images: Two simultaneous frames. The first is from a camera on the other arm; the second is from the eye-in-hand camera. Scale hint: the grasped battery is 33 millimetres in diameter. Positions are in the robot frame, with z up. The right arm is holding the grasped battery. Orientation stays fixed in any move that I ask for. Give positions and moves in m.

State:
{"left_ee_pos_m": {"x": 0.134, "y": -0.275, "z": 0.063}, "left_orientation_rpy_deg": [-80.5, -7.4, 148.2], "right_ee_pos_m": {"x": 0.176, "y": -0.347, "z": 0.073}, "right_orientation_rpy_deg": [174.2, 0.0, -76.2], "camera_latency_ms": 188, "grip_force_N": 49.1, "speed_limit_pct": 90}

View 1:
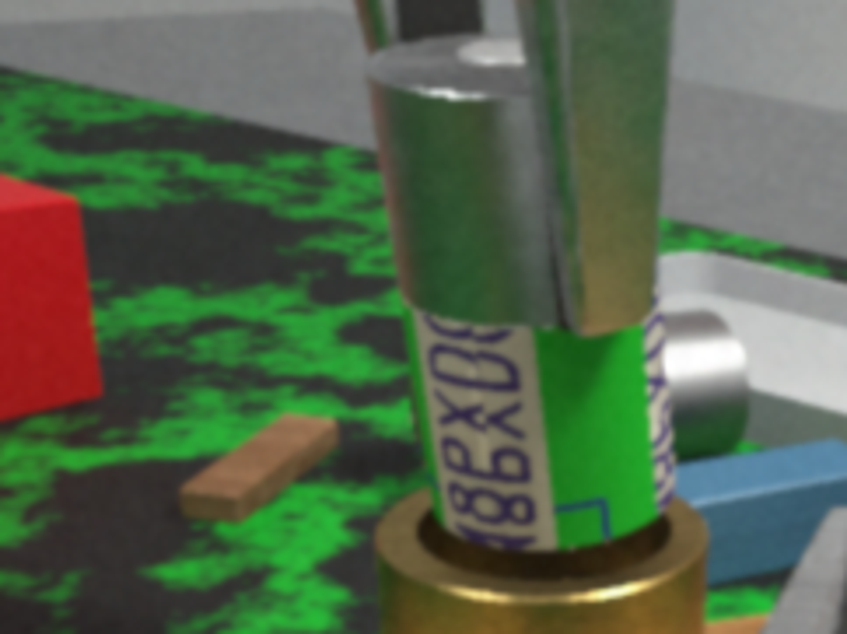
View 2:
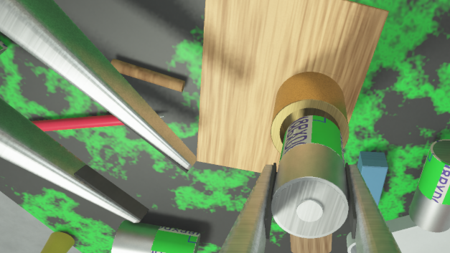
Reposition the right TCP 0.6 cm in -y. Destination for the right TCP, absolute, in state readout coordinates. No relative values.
{"x": 0.176, "y": -0.353, "z": 0.073}
